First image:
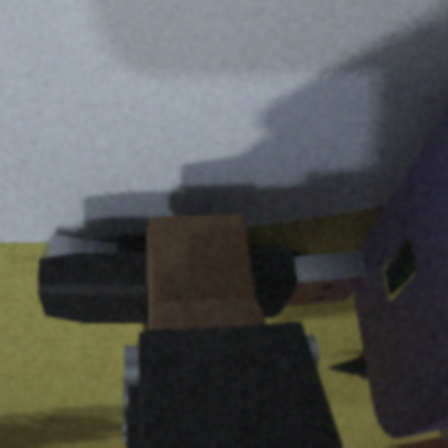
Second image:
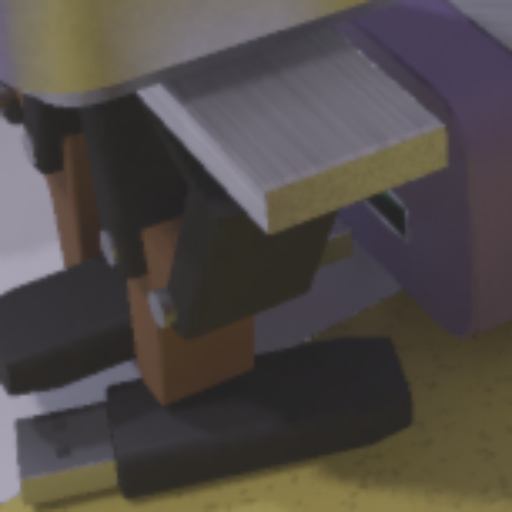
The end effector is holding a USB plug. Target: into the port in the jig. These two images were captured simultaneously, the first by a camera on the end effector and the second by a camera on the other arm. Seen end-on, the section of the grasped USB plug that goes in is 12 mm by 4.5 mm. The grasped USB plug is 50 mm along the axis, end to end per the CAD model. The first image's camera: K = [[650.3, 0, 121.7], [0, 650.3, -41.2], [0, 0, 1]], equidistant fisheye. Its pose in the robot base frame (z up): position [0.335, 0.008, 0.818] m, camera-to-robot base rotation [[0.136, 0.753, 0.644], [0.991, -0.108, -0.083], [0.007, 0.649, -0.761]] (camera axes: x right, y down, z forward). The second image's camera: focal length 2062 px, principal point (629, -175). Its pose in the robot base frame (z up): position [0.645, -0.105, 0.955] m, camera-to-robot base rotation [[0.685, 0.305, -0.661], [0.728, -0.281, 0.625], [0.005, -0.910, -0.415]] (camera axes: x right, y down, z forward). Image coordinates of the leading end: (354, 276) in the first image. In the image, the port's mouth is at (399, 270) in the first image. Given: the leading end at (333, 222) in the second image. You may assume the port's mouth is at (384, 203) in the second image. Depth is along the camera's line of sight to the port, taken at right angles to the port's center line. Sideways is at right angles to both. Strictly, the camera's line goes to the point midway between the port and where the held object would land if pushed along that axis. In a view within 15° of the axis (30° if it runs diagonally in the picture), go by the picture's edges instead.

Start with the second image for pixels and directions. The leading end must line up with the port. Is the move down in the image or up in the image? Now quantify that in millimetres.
0 mm
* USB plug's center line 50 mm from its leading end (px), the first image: (44, 288)
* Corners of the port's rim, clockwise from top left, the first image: (409, 240), (416, 268), (390, 297), (384, 271)
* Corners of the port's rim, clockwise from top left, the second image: (362, 168), (405, 209), (407, 239), (364, 197)
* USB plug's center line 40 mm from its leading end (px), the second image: (66, 325)
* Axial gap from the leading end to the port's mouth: 8 mm
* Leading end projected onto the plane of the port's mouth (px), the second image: (384, 202)
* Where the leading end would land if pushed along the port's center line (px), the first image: (400, 270)
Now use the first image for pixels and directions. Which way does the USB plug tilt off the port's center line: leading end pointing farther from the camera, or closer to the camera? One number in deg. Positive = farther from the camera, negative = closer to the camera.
0
